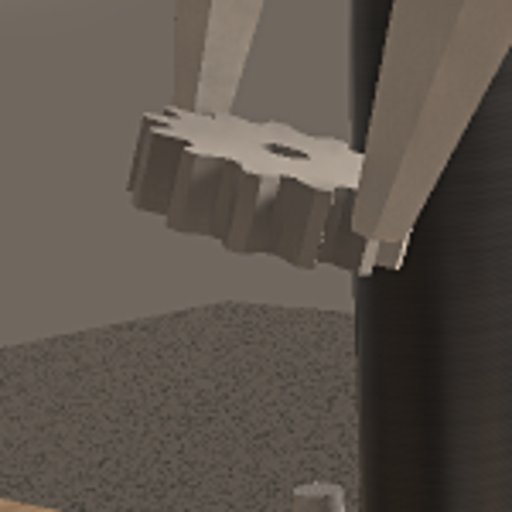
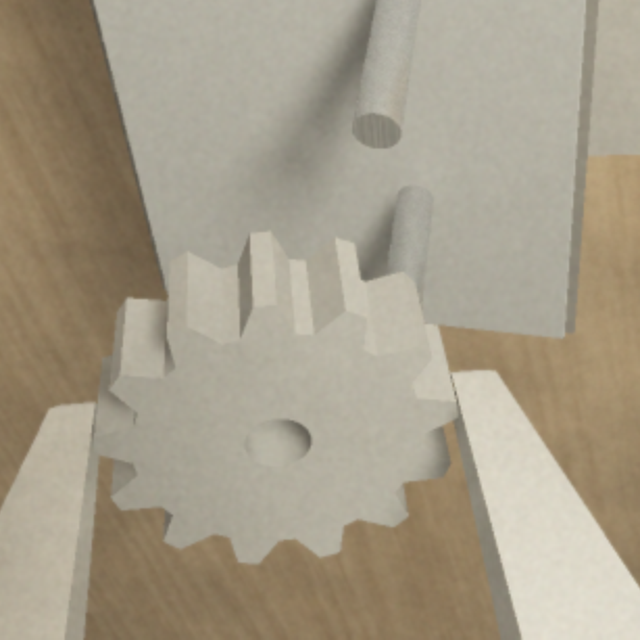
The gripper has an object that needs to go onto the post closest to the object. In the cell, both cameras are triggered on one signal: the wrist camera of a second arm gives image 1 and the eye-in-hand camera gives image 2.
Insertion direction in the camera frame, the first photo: [0.04, 0.98, 0.21]
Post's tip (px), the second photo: [376, 131]
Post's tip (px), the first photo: [317, 489]
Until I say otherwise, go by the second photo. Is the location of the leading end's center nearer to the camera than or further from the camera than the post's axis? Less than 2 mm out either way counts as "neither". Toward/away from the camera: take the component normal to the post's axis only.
Further
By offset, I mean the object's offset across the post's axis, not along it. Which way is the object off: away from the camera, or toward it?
away
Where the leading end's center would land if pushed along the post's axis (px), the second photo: [324, 131]
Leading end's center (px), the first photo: [266, 224]
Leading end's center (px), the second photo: [273, 363]
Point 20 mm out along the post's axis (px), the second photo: [358, 235]
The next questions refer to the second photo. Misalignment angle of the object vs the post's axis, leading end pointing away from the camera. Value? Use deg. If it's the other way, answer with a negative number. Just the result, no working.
12.1
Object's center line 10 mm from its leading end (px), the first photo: [281, 162]
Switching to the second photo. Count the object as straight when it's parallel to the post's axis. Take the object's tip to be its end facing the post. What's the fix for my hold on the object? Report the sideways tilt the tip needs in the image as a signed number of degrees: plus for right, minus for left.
13.4°
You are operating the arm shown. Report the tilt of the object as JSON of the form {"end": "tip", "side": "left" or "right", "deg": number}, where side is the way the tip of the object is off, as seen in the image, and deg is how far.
{"end": "tip", "side": "left", "deg": 13.4}
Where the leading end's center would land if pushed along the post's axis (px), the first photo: [279, 482]
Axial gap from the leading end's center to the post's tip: 40.5 mm
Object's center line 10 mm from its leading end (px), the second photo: [277, 430]
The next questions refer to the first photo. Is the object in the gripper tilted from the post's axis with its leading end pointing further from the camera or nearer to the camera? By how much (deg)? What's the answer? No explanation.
Further, 6.9°
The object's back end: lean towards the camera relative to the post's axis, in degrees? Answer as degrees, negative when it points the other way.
6.9
